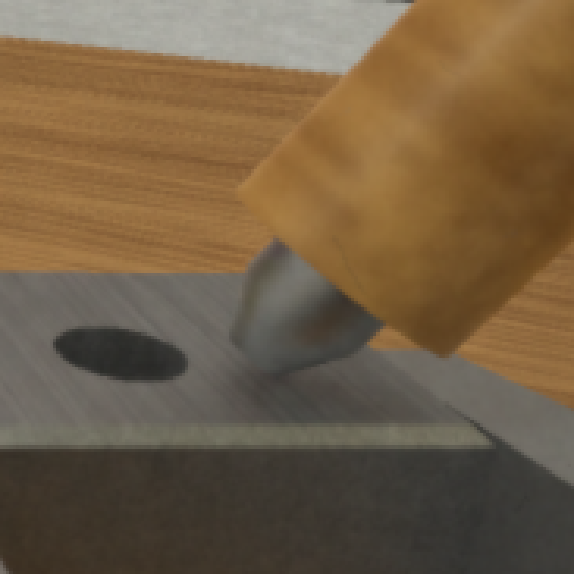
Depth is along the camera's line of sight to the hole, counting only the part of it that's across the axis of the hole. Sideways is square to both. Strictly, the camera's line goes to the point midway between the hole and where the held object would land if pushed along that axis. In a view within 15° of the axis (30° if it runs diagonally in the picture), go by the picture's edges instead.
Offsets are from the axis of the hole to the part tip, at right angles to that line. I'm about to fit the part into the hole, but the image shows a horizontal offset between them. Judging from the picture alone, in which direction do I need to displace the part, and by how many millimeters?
Left, 8 mm.
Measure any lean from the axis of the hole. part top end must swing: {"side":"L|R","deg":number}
{"side":"L","deg":33}
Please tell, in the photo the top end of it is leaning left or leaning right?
right
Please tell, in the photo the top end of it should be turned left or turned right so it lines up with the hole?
left
